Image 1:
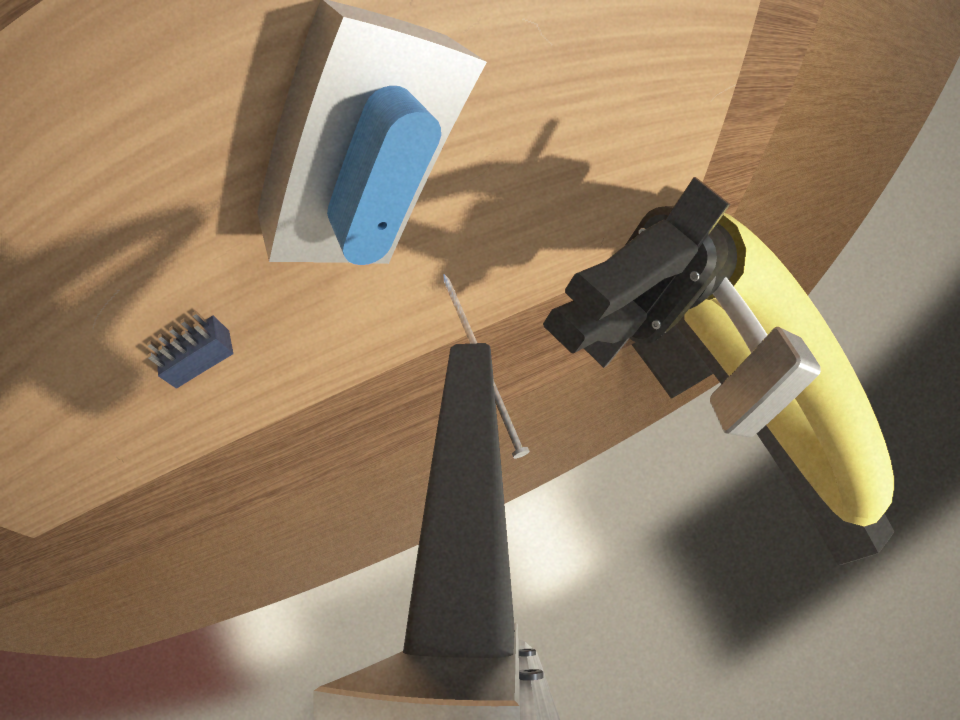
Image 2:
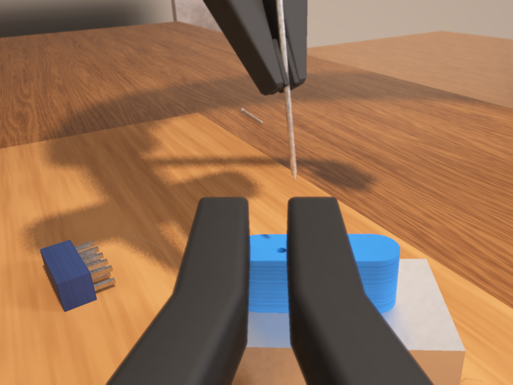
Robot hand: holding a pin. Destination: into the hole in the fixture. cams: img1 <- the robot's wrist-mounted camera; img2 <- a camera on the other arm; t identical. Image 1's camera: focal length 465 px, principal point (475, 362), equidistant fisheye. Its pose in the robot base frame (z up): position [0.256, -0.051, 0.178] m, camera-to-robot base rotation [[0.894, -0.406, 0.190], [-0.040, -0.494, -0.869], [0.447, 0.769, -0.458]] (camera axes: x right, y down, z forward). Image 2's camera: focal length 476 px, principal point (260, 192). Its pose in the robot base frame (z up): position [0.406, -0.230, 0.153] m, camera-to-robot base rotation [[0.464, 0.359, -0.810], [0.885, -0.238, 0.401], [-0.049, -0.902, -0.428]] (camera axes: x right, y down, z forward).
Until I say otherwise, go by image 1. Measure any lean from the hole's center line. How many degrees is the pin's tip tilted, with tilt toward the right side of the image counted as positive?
6°
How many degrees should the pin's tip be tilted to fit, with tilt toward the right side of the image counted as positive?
-6°
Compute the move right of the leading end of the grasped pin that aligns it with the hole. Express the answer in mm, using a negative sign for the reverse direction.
-9.2
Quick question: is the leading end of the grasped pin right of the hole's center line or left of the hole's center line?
right
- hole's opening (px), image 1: (382, 225)
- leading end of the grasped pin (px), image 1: (443, 274)
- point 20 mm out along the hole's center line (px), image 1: (402, 263)
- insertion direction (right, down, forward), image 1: [-0.45, -0.77, 0.46]
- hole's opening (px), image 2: (281, 250)
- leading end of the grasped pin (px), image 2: (294, 180)
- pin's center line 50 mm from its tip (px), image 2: (280, 16)
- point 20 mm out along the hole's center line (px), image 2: (279, 201)
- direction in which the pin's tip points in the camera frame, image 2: [0.11, 0.94, 0.34]
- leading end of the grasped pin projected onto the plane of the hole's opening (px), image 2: (296, 261)
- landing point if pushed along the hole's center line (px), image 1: (406, 214)
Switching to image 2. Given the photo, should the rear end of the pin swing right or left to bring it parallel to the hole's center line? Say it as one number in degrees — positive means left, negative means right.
-4
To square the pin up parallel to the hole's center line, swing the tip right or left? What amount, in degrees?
left, 4°
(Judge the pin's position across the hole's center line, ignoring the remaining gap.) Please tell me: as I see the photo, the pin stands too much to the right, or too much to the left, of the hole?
Too much to the right
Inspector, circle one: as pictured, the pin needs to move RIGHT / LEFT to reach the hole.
Left
